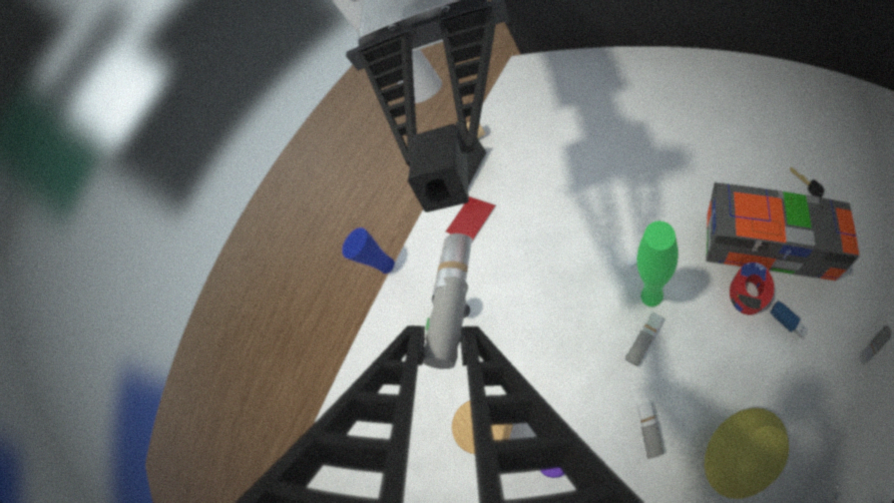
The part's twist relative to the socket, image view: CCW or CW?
CW

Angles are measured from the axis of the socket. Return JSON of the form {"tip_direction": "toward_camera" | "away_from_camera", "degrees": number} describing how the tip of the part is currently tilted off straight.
{"tip_direction": "toward_camera", "degrees": 3}

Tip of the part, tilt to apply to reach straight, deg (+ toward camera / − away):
-3°

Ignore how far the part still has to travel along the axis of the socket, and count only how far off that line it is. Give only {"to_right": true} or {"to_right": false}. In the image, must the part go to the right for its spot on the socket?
{"to_right": false}

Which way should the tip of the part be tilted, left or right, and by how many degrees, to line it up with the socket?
Left, 8 degrees

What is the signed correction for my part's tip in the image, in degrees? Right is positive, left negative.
-8°

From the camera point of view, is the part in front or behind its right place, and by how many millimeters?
Behind, 7.3 mm

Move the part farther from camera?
No
